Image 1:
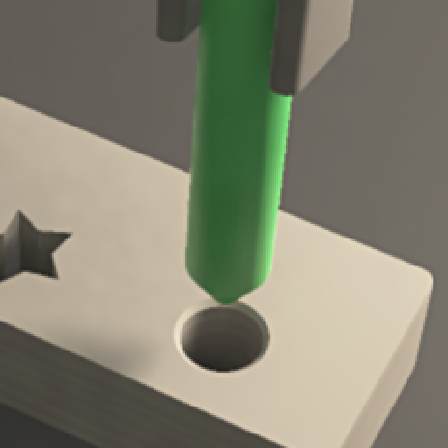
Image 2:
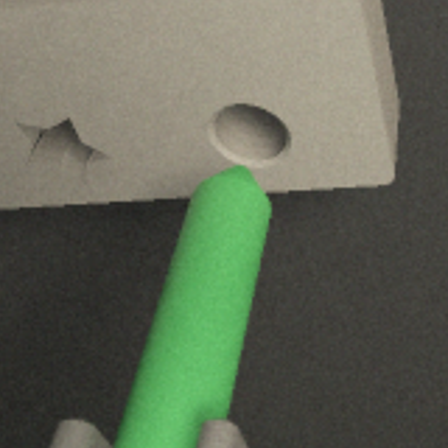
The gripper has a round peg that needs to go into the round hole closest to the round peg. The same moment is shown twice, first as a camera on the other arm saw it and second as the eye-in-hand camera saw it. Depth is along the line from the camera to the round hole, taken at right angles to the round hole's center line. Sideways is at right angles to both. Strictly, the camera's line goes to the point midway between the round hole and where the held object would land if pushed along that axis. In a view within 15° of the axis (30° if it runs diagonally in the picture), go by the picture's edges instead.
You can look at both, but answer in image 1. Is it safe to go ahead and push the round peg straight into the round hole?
Yes. It's lined up and straight, so push it straight in.
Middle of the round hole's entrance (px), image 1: (222, 335)
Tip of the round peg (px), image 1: (225, 296)
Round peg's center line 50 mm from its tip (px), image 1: (243, 93)
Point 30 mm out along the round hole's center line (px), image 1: (232, 225)
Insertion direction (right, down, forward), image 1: [-0.09, 0.71, 0.70]
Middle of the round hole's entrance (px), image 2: (250, 137)
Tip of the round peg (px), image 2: (240, 172)
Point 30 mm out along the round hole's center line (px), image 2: (222, 241)
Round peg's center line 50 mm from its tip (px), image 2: (184, 384)
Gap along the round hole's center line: 11.1 mm
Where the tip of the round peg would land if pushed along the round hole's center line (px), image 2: (249, 136)
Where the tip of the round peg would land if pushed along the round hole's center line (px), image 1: (221, 335)
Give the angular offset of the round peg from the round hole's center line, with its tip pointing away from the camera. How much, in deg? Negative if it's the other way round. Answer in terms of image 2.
0
